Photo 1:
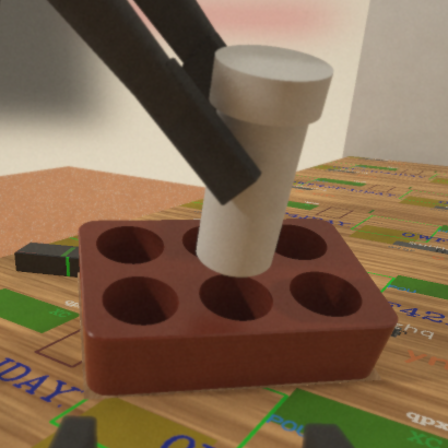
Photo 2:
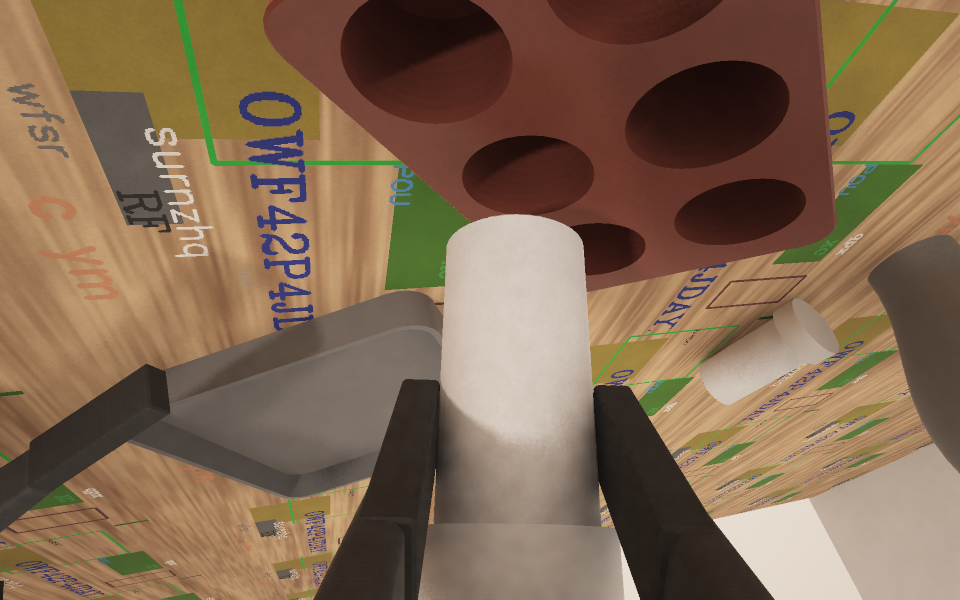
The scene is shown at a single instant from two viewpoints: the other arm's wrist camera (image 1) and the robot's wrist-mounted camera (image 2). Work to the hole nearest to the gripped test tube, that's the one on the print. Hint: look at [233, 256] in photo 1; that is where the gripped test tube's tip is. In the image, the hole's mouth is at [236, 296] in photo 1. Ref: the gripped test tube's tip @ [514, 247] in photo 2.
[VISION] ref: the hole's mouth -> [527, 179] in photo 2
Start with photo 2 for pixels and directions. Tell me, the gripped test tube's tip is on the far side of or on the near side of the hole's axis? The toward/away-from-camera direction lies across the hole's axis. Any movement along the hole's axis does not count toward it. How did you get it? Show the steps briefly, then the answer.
Photo 2: tip at [514, 247], hole at [527, 179]
Photo 1: tip at [233, 256], hole at [236, 296]
Let g be the gap along the axis, d the offset away from photo 2's camera, and s the offset to the right in photo 2
s ≈ -2.7 mm
In photo 2 it looks 12.6 mm out along the axis: 0.81 g + 0.59 d + 0.01 s = 12.6
In photo 1 it looks -3.8 mm across the axis (right is positive): 1.0 d + 0.09 s = -3.8
Solving: g = 18.2 mm, d = -3.6 mm
Answer: near side
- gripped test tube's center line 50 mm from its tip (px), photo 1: [265, 105]
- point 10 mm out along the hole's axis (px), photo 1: [240, 274]
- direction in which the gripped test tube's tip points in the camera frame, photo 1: [-0.09, 0.72, 0.69]
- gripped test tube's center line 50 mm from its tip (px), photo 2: [516, 526]
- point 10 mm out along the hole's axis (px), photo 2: [528, 220]
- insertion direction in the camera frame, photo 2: [0.03, -0.91, 0.41]
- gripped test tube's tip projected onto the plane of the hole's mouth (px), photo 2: [514, 169]
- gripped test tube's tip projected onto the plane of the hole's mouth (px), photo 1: [225, 297]
